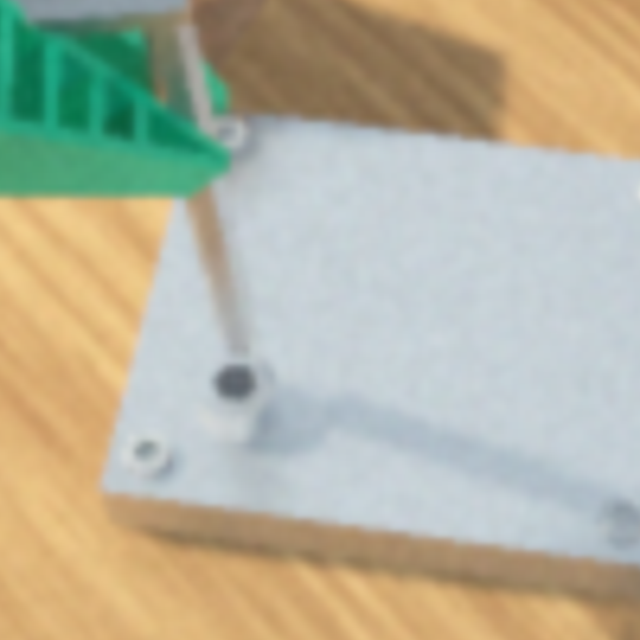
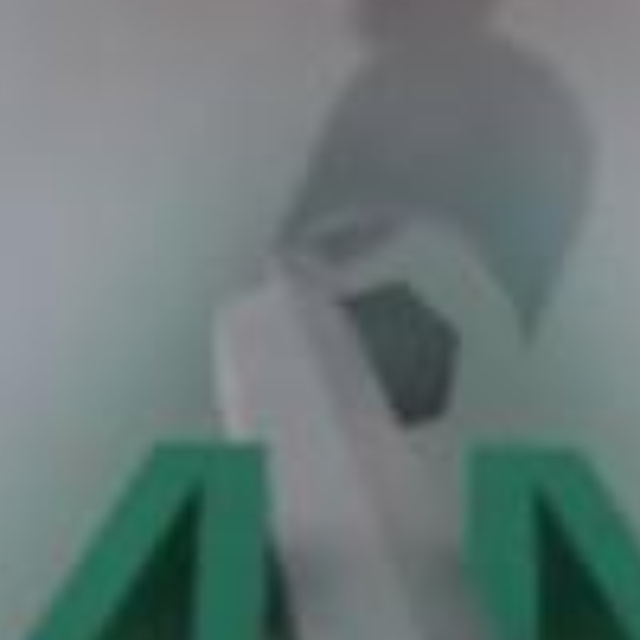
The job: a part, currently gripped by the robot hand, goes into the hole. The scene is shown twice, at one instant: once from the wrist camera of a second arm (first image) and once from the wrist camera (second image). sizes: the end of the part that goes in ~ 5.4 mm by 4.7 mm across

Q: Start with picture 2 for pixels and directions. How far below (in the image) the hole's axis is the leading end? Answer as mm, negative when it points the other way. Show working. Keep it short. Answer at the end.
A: Leading end at x=280, y=345, hole at x=382, y=360
Gap along the axis ≈ 4.6 mm
Pushed straight in, it lands at x=282, y=332
Its miss has a component of 28.0 px toward the top of the picture
Scale that way ≈ 26.41 px/mm
Offset = 28.0 / 26.41 = 1.1 mm
Answer: -1.1

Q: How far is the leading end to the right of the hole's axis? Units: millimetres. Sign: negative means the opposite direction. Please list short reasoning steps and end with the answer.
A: Leading end at x=280, y=345, hole at x=382, y=360
Gap along the axis ≈ 4.6 mm
Pushed straight in, it lands at x=282, y=332
Its miss has a component of 99.9 px to the left
Scale that way ≈ 26.34 px/mm
Offset = 99.9 / 26.34 = 3.8 mm
Answer: -3.8

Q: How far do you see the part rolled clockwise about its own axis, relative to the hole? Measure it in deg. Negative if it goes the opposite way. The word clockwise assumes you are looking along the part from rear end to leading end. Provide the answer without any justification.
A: -12

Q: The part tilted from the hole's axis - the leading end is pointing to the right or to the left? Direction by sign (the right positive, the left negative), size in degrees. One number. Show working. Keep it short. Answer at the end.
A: Leading end at x=280, y=345
50 mm back along its center line: x=367, y=607
If it were straight, that would be at x=241, y=550
The difference has a component of 126.1 px to the right
At about 38.27 px/mm, that's 126.1 / 38.27 = 3.3 mm
Its rear end leans asin(3.3 / 50) = 4° that way, so its leading end points to the left
Answer: -4
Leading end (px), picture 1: x=239, y=339
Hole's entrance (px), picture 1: x=235, y=382
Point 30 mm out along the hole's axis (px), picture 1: x=214, y=256
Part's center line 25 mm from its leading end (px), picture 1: x=217, y=243
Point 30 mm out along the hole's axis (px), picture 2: x=384, y=465
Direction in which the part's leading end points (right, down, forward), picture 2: [-0.04, -0.01, 1.00]
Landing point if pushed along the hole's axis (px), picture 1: x=242, y=357

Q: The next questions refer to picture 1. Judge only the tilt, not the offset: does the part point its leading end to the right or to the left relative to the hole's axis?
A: Right

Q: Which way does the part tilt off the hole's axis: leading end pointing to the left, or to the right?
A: Right
